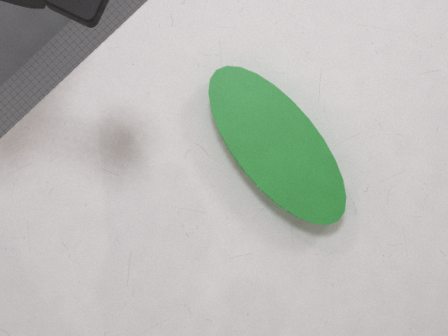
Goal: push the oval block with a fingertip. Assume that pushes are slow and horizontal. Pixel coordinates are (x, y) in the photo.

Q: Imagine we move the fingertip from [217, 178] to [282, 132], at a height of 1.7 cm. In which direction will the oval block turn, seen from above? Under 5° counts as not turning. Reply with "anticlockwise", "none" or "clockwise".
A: clockwise
